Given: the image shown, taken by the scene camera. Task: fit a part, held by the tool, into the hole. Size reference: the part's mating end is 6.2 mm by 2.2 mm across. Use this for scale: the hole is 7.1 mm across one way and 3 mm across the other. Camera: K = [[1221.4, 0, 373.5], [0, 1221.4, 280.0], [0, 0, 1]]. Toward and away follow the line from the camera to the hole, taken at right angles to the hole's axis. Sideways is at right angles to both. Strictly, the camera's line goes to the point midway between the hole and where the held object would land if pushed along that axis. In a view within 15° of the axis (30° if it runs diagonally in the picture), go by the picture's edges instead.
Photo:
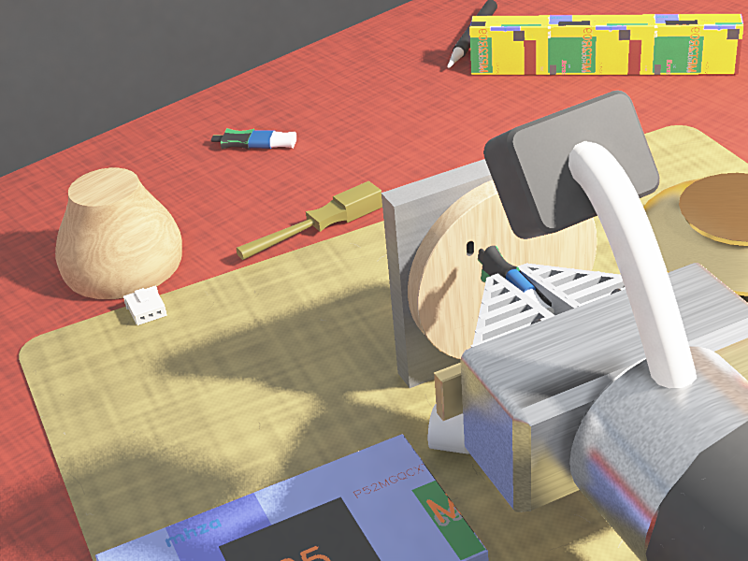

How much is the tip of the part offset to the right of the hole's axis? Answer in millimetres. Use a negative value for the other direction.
1
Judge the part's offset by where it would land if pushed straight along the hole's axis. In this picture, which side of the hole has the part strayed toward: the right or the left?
It has strayed toward the right.
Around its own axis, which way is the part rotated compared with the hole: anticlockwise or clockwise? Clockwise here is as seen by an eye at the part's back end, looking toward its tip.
Clockwise
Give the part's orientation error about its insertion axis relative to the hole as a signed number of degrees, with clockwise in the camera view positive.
9.1°
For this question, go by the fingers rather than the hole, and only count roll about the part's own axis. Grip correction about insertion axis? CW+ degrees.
-9.1°
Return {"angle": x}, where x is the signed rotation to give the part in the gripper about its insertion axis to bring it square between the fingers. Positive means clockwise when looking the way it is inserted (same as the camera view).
{"angle": -9.1}
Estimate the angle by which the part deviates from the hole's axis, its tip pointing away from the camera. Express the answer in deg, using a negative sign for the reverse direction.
0.0
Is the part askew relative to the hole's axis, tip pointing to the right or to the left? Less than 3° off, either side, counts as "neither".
neither
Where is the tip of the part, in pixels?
(480, 254)
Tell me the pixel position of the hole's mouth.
(470, 248)
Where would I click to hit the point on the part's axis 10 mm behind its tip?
(492, 266)
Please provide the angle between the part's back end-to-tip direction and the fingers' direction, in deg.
0.4°
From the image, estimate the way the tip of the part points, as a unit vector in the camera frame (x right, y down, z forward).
[-0.43, -0.51, 0.74]
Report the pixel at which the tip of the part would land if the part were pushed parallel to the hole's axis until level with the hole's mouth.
(472, 247)
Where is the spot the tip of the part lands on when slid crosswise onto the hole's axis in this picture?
(477, 255)
